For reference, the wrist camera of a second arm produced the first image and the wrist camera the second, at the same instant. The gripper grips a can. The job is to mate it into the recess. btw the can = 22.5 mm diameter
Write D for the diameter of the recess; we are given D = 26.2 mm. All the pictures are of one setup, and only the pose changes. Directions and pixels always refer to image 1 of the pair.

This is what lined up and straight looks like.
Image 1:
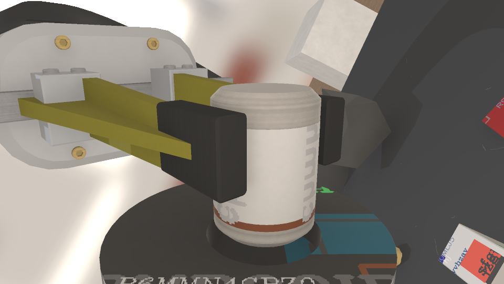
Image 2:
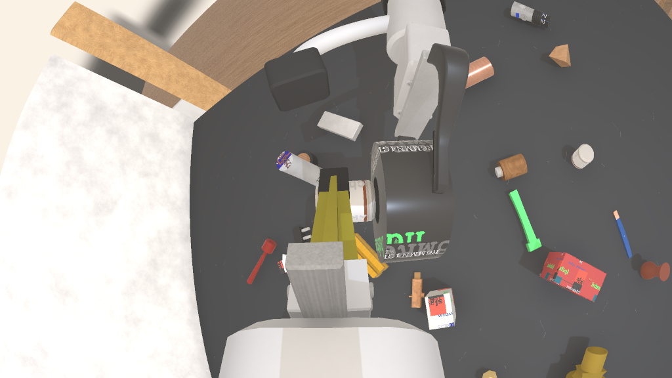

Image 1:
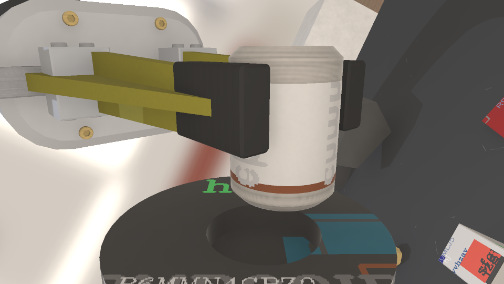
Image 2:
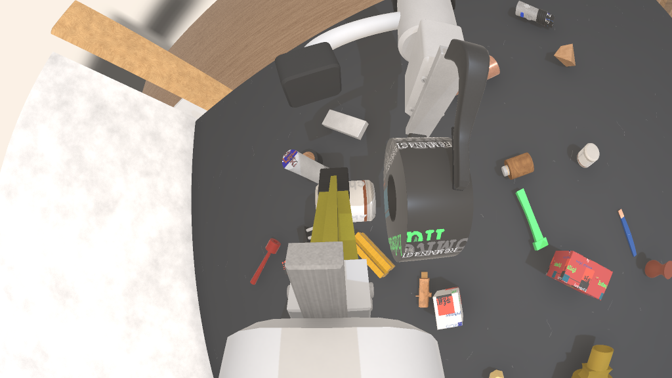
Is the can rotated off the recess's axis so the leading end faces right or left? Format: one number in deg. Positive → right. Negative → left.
0.1

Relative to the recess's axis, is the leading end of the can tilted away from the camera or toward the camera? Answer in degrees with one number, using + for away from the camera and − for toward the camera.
-0.2

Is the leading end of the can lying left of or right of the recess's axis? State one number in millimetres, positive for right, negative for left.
4

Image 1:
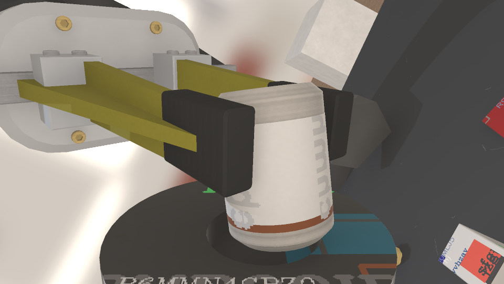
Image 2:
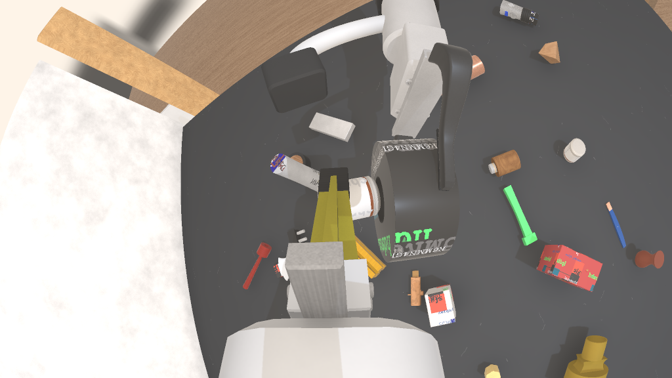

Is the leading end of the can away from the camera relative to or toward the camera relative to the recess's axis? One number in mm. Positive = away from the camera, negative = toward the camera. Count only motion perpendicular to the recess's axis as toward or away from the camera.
-3

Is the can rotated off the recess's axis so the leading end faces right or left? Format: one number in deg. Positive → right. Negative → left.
7.4

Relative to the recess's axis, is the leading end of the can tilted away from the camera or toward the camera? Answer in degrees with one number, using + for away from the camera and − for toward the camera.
-7.0

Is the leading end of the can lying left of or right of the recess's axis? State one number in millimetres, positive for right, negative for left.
4

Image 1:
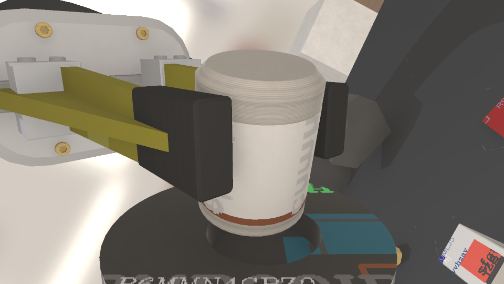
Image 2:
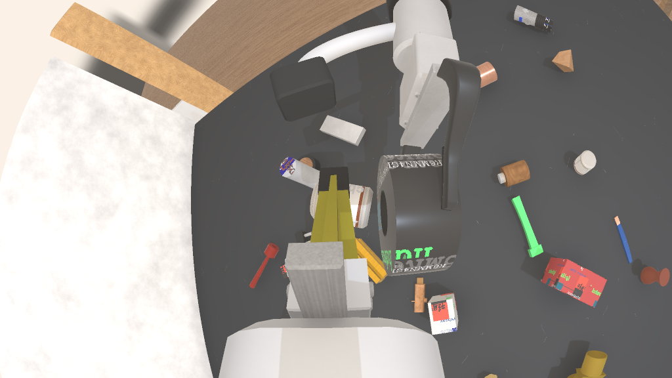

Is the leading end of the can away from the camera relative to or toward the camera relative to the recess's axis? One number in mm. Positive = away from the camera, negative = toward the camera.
-3

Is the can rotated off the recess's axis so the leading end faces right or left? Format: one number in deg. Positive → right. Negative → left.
-3.5

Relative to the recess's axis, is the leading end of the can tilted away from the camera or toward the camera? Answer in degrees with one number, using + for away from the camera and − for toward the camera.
13.7

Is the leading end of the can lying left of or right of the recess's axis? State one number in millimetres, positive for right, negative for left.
-3

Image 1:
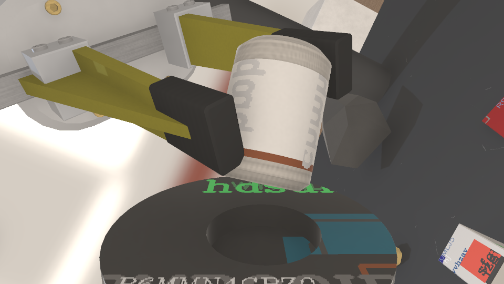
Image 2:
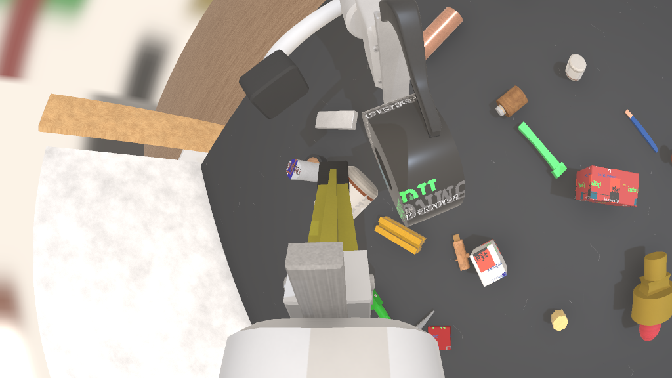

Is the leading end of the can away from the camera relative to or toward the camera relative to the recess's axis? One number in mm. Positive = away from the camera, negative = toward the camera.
2

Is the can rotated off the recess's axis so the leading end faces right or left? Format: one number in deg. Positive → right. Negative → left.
-10.9

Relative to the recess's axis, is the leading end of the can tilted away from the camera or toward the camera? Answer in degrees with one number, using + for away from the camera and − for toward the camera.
-22.2

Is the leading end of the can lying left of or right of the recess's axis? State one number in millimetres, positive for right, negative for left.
-1

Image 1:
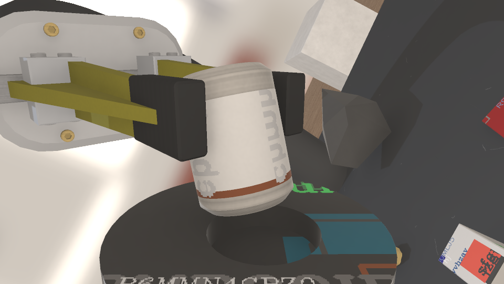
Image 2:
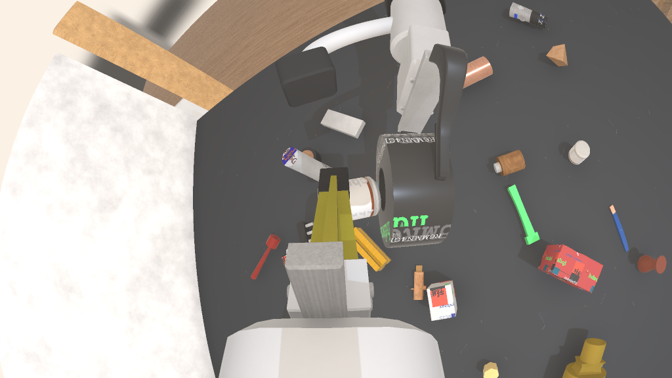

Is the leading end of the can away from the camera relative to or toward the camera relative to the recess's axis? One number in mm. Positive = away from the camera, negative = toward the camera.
4

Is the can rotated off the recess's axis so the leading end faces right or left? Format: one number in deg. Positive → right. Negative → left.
11.6

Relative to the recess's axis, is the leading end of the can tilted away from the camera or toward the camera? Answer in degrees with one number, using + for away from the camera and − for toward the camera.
-9.7

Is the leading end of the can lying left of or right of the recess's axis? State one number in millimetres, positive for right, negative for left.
-4
